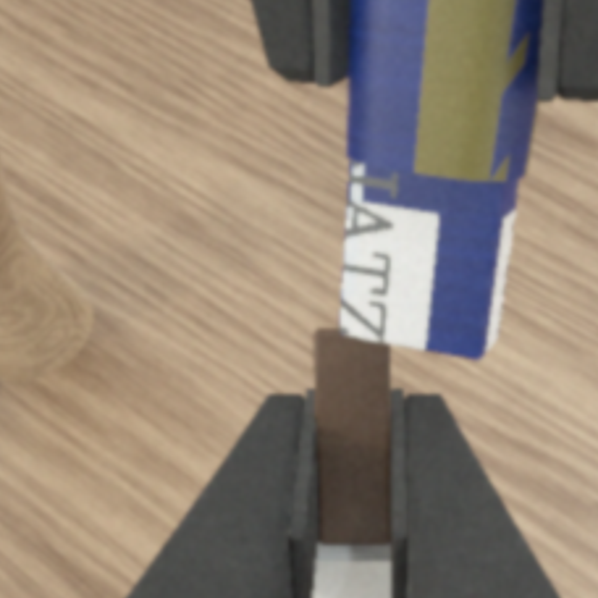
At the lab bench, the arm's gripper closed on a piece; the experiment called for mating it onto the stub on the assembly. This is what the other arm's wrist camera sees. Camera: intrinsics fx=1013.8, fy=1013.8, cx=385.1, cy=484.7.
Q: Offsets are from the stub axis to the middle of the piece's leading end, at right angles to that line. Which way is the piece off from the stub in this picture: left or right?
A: right
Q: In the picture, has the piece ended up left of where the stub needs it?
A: No
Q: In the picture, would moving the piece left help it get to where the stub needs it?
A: Yes
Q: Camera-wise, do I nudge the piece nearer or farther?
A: farther
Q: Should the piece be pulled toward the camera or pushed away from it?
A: pushed
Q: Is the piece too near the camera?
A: Yes
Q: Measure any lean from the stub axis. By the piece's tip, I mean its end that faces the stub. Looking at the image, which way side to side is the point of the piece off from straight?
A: Left
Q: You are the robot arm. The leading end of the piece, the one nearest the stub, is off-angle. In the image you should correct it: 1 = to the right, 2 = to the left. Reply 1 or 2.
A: 1
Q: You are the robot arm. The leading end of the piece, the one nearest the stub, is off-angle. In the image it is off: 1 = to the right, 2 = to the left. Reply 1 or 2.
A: 2
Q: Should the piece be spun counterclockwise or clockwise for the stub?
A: Counterclockwise
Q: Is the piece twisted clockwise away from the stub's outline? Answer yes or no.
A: Yes
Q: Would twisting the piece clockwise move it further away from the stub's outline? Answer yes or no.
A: Yes
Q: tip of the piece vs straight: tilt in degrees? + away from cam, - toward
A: +5°
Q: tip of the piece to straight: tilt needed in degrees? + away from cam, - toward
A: -5°
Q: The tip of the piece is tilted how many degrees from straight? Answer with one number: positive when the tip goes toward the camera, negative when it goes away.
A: -5°
